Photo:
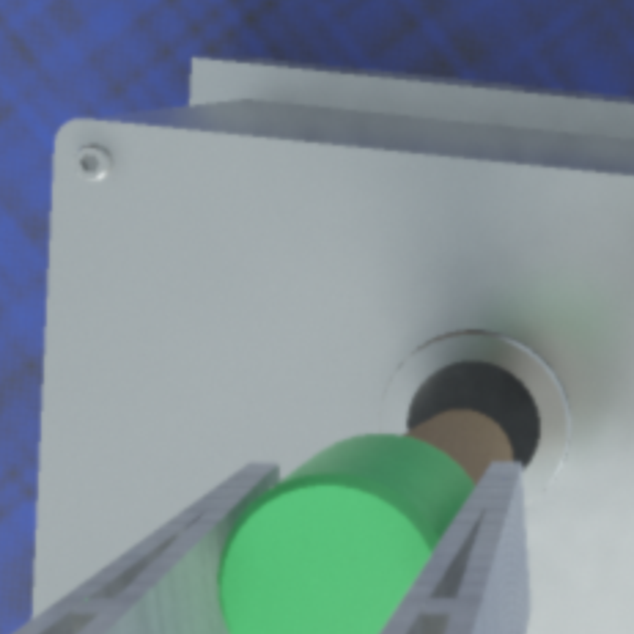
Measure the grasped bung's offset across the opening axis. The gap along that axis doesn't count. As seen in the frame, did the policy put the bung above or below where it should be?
Below
